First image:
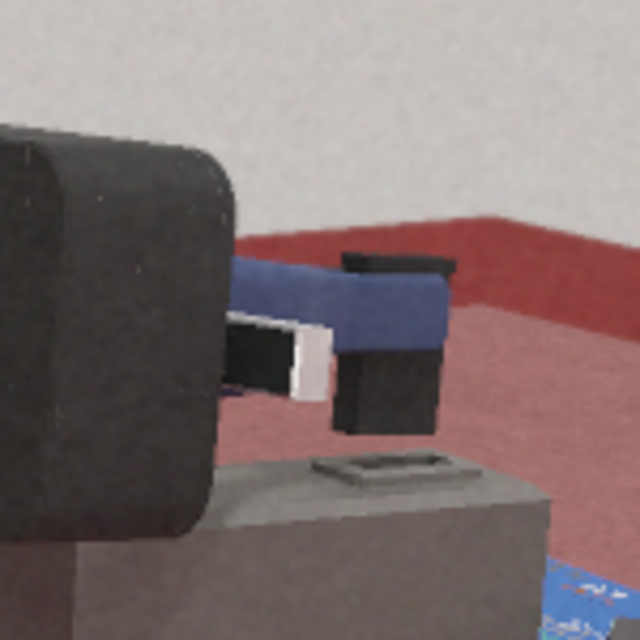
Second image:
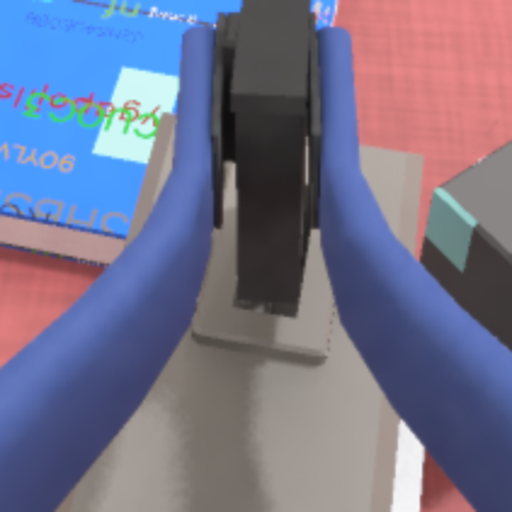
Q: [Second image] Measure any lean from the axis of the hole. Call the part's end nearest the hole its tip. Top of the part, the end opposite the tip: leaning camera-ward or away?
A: Away
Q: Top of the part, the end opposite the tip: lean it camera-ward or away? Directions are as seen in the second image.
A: Camera-ward
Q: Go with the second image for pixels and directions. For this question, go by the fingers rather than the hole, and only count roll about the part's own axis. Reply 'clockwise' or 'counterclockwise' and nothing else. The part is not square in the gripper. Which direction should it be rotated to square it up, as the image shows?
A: counterclockwise
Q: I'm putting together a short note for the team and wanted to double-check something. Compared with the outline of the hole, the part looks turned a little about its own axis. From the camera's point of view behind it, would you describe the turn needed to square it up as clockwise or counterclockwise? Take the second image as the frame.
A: Clockwise
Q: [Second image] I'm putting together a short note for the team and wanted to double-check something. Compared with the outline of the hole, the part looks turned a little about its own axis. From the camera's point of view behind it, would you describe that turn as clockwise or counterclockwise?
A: Counterclockwise
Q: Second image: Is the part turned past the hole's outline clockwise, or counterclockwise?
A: counterclockwise
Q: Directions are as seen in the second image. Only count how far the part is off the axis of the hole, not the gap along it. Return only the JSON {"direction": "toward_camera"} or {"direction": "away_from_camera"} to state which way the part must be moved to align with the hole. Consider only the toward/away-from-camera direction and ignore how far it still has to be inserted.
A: {"direction": "away_from_camera"}
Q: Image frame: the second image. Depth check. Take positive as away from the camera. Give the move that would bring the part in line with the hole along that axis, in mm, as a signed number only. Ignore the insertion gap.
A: +2.7
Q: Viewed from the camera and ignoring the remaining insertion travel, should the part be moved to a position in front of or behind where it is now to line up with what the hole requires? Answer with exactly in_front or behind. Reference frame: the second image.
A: behind
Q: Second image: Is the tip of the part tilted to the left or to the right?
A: The tip is tilted to the right.
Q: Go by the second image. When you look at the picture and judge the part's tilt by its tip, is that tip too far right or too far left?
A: The tip is too far right.
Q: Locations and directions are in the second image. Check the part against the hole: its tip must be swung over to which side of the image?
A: Left
